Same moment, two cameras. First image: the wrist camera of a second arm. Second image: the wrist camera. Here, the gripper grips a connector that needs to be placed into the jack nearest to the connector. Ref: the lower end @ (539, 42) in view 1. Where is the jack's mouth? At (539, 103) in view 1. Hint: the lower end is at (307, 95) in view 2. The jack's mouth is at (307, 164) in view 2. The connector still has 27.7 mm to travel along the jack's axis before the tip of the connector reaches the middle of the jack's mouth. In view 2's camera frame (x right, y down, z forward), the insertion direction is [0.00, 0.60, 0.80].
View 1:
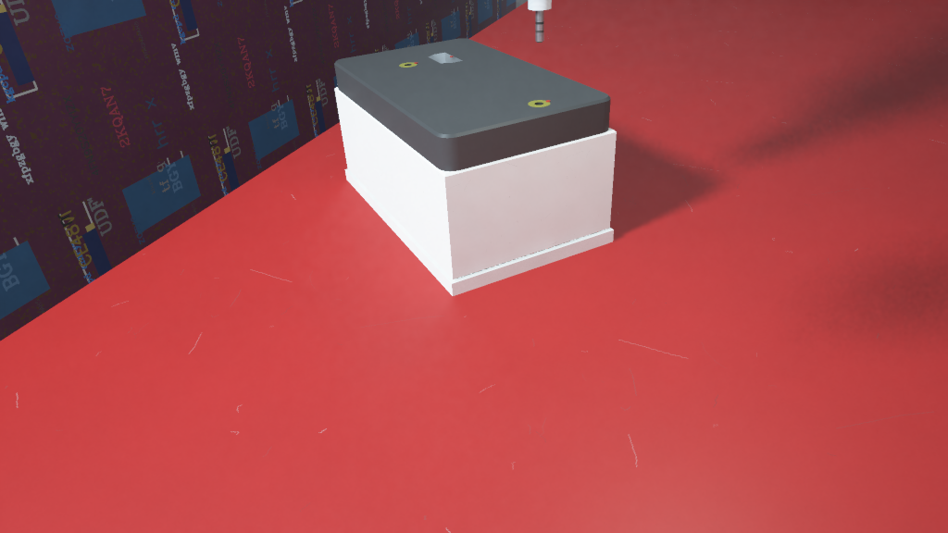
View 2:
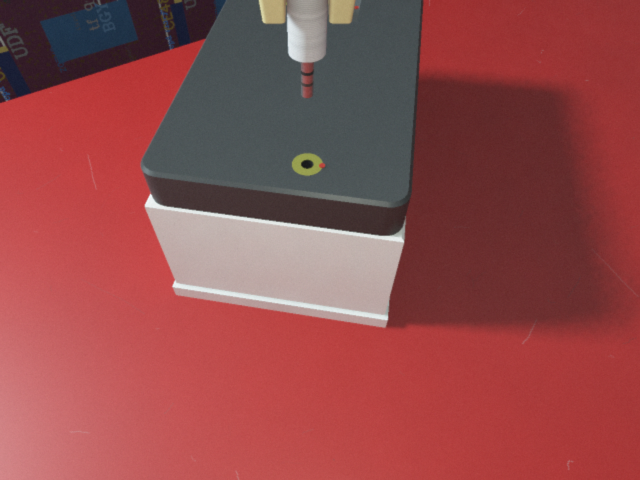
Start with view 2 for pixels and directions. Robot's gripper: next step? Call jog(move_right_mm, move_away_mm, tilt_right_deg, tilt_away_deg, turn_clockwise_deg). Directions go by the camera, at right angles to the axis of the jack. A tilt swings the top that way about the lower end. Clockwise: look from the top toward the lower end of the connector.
jog(0.0, 0.2, 0, 0, 0)
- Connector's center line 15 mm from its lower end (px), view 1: (539, 5)
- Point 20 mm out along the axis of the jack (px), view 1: (539, 59)
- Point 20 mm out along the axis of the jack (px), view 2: (307, 116)
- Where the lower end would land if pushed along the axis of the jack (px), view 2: (307, 164)
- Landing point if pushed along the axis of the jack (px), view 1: (539, 103)
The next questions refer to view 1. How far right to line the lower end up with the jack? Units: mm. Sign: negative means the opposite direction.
-0.2
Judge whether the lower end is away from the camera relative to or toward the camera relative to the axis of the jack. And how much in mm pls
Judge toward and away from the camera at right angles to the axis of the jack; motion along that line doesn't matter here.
Toward, 0.2 mm
